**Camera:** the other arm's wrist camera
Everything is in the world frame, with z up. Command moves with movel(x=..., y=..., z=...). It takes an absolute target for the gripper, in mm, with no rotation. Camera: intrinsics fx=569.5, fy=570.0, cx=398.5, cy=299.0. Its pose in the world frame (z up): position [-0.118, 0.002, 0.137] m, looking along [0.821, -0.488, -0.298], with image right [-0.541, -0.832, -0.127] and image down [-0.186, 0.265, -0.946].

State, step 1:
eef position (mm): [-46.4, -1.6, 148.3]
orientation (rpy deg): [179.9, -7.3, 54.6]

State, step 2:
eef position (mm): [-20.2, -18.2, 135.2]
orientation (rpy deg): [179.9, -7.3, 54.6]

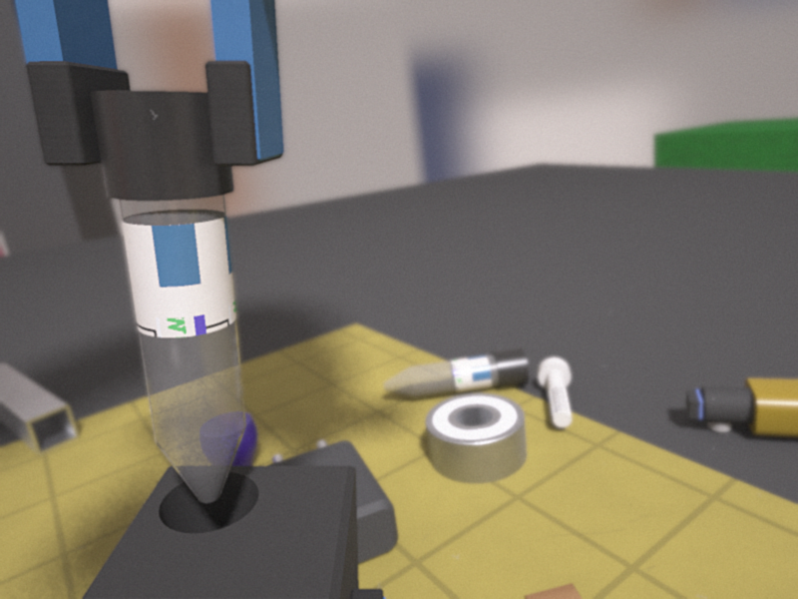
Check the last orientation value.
[179.9, -7.3, 54.6]

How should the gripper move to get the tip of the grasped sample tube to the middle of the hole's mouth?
movel(x=-20.1, y=-18.1, z=134.3)

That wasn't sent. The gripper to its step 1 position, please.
movel(x=-46.4, y=-1.6, z=148.3)
